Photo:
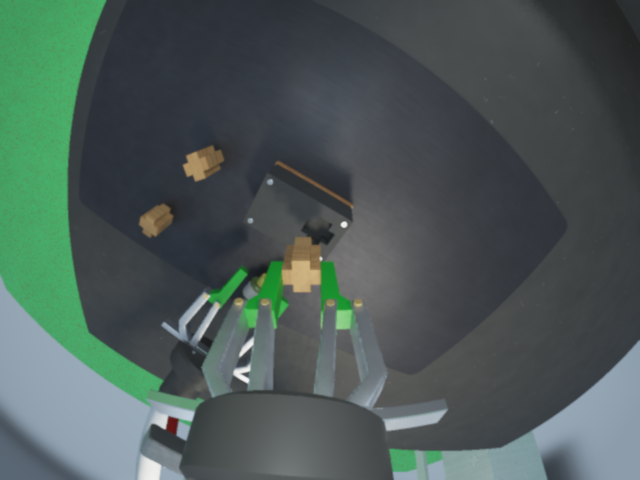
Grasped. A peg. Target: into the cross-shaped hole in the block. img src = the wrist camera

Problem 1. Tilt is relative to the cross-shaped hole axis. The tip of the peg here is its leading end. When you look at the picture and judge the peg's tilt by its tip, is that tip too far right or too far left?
The tip is too far left.
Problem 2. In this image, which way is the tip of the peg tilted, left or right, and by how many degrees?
Left, 4 degrees
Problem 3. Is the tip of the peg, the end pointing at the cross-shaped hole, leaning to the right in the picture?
No
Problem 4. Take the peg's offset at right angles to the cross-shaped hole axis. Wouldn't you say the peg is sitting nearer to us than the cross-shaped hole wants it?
No
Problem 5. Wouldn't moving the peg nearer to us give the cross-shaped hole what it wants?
Yes
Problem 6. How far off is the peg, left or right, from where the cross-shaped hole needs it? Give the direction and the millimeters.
7.9 mm left
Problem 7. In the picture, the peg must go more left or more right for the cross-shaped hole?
More right
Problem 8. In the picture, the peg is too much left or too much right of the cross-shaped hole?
Too much left
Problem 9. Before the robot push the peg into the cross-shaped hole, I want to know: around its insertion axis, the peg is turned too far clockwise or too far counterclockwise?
Too far counterclockwise
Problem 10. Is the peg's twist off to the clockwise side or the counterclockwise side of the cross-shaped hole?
counterclockwise
